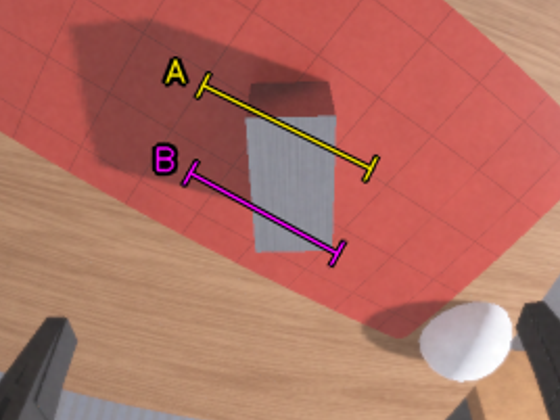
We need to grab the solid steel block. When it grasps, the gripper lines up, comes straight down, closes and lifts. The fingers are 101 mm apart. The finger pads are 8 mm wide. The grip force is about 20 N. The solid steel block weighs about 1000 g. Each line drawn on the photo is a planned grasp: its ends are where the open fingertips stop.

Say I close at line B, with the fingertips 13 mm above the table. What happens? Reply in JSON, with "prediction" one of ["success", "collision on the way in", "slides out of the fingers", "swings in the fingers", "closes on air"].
{"prediction": "slides out of the fingers"}
